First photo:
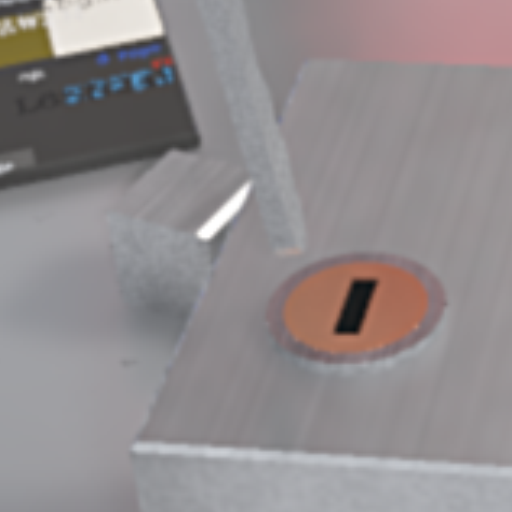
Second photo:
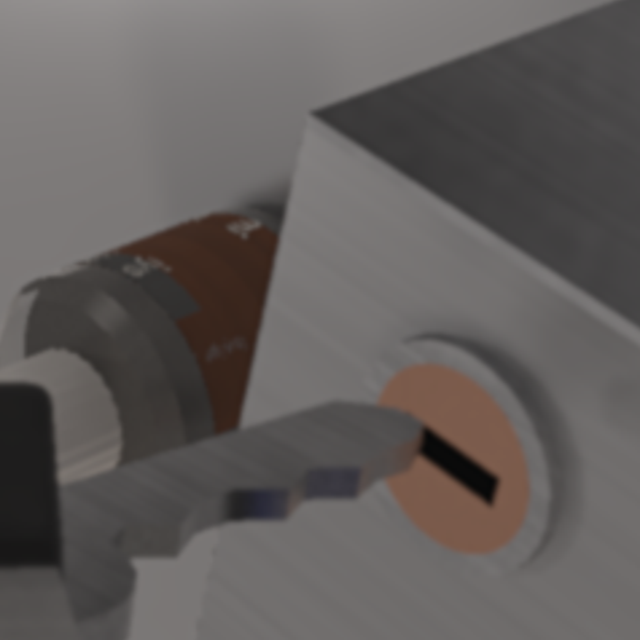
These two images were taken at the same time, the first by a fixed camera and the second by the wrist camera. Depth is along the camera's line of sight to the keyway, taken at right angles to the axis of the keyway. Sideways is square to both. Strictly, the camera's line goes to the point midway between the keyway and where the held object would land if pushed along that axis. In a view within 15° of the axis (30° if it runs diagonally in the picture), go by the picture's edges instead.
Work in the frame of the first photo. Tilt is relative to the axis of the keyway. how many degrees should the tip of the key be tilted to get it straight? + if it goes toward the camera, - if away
-1.8°
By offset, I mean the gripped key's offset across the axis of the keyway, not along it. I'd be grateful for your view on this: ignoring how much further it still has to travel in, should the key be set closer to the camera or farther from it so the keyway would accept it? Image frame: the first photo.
closer
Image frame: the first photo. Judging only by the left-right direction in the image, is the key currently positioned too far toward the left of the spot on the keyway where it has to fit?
Yes
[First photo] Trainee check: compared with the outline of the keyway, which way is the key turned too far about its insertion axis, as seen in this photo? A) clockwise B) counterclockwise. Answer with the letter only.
B
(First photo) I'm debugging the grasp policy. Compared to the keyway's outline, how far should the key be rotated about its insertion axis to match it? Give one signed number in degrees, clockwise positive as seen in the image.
10.5°
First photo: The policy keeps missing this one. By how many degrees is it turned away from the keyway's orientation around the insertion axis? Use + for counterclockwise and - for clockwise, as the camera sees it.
10.5°
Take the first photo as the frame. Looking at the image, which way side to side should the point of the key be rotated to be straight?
Left
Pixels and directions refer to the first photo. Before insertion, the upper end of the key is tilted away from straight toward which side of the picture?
Left
